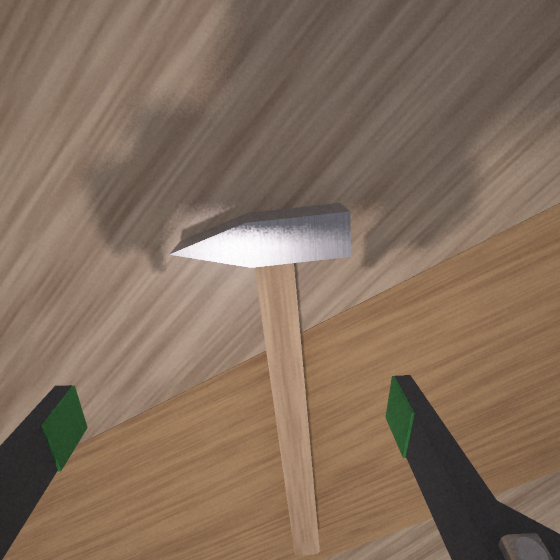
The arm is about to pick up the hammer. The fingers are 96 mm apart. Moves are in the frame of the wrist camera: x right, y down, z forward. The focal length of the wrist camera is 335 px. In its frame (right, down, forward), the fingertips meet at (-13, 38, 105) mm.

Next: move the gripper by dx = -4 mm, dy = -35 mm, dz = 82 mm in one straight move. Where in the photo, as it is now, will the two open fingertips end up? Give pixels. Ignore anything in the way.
(162, 287) and (334, 284)

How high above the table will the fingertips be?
-6 mm

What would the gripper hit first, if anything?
The table

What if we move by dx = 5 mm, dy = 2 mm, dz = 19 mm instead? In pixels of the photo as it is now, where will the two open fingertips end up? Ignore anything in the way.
(127, 391) and (385, 383)

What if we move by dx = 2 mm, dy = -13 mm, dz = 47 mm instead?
(148, 338) and (359, 332)
